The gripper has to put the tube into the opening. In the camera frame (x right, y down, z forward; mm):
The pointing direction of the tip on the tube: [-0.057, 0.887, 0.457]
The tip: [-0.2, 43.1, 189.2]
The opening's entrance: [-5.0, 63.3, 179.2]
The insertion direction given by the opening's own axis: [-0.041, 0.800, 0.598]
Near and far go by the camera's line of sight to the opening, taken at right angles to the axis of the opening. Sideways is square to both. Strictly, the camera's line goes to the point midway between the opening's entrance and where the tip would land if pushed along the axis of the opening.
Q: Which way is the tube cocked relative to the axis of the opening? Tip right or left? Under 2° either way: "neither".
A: neither

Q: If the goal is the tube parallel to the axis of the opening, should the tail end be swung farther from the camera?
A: No

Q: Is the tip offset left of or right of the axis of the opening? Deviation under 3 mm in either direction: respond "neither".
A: Right

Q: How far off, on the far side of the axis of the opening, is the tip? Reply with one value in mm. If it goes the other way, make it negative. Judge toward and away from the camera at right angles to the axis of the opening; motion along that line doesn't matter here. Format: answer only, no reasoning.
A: 20
